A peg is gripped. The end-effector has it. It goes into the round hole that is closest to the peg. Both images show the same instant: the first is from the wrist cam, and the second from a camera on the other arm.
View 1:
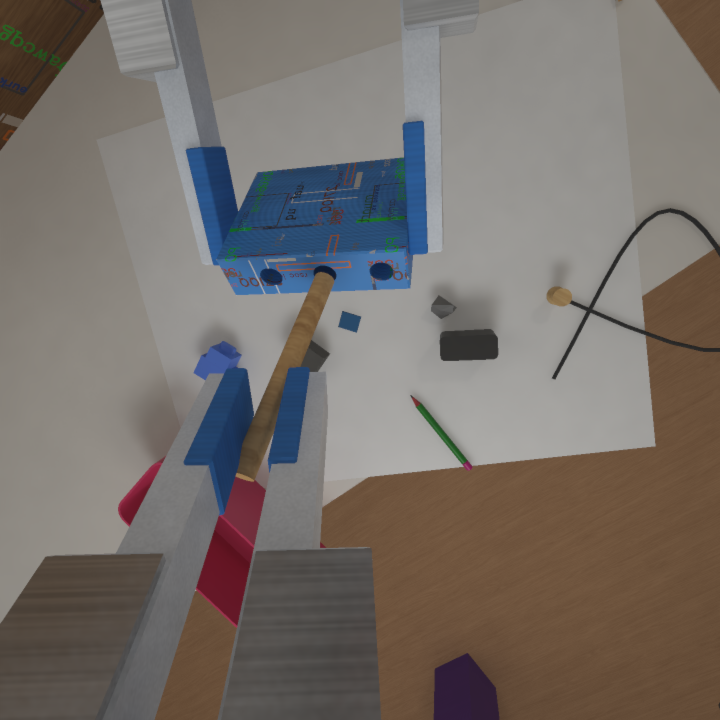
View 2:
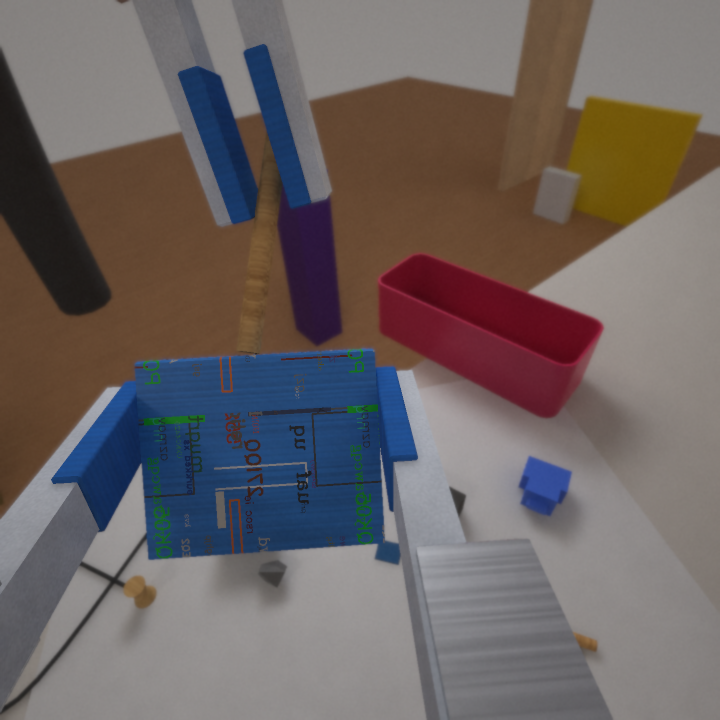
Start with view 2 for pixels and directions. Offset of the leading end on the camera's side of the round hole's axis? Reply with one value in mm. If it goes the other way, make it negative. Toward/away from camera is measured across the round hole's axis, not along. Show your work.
View 2: leading end at [248, 352], round hole at [246, 355]
View 1: leading end at [324, 279], round hole at [324, 274]
Let g be the gap along the axis, d the offset away from view 2's camera, and s the offset to the right in view 2
s ≈ 0.6 mm
In view 2 it looks 0.9 mm out along the axis: 1.0 g + 0.01 d = 0.9
In view 1 it looks 0.3 mm across the axis (right is positive): 0.59 d - 0.81 s = 0.3
Solving: g = 0.9 mm, d = 1.3 mm
Answer: -1.3

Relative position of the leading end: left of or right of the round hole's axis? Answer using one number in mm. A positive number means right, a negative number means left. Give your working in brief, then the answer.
Leading end at [248, 352], round hole at [246, 355]
Gap along the axis ≈ 0.9 mm
Pushed straight in, it lands at [248, 355]
Its miss has a component of 2.0 px right
Scale that way ≈ 3.27 px/mm
Offset = 2.0 / 3.27 = 0.6 mm
Answer: +0.6

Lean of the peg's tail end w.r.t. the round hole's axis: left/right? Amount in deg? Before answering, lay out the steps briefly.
Leading end at [248, 352]
50 mm back along its center line: [268, 199]
If it were straight, that would be at [238, 193]
The difference has a component of 30.6 px right
At about 3.22 px/mm, that's 30.6 / 3.22 = 9.5 mm
Its tail end leans asin(9.5 / 50) = 11° that way, so its leading end points left
Answer: right, 11°

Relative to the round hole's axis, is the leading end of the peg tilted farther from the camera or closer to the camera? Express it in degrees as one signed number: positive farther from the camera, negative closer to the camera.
-3
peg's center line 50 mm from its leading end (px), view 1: [274, 399]
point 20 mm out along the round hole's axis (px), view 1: [314, 315]
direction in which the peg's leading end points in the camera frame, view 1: [0.28, -0.84, 0.46]
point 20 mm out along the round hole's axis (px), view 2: [242, 291]
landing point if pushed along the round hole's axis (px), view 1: [325, 277]

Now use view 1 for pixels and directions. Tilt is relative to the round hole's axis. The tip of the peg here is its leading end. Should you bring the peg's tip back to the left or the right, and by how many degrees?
The left, 7°
